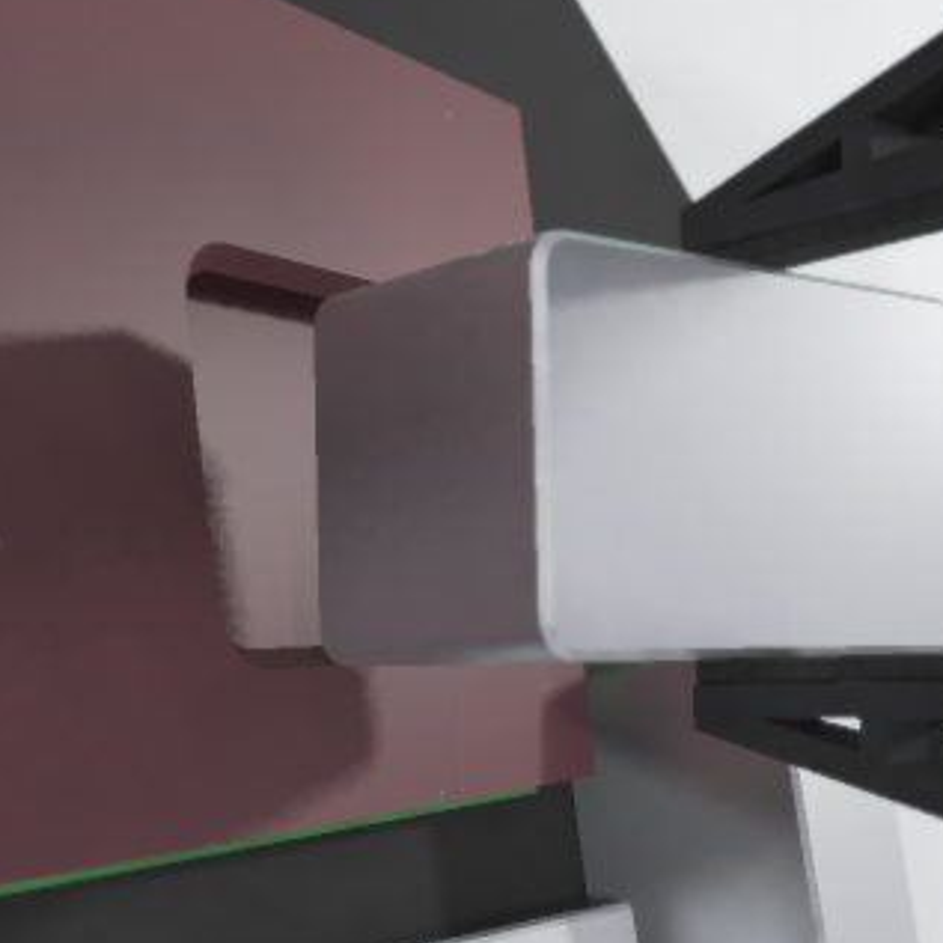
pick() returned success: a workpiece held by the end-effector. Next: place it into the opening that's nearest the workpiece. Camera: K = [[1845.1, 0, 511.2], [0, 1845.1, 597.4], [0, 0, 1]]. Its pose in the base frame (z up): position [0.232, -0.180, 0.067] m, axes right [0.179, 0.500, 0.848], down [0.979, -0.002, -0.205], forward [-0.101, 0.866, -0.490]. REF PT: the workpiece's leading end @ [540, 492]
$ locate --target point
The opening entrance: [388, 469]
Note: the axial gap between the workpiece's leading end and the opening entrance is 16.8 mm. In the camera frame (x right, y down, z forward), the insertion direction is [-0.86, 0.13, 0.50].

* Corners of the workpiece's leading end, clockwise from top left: [315, 302], [719, 356], [728, 651], [322, 658]
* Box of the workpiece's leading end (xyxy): [315, 302, 728, 658]
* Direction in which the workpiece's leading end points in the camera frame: [-0.64, 0.05, 0.76]
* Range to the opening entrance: 17.7 cm
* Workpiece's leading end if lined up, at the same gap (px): [541, 439]
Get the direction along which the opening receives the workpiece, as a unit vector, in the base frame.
[-0.08, 0.00, -1.00]
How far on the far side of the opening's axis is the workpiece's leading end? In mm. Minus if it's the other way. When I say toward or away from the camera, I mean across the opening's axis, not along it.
-2
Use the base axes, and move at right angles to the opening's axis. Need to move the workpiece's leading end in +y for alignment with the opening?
Yes
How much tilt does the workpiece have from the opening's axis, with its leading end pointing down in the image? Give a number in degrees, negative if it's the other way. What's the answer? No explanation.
-1.4
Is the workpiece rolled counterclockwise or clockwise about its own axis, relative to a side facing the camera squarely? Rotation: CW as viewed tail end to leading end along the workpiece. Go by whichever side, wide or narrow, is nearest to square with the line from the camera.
Clockwise
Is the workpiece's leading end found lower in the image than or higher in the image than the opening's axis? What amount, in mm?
Lower, 5 mm
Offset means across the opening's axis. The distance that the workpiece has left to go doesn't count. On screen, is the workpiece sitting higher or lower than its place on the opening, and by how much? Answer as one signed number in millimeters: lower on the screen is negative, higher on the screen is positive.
-5 mm
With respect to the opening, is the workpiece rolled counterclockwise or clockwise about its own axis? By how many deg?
Clockwise, 2.3 degrees
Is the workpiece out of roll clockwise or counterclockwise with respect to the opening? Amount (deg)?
Clockwise, 2.3 degrees
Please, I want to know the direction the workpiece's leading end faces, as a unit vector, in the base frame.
[-0.15, 0.34, -0.93]
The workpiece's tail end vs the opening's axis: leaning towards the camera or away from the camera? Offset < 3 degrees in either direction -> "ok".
Towards
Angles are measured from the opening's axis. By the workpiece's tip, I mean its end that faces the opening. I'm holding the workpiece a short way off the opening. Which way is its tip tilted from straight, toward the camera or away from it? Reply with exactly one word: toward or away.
away
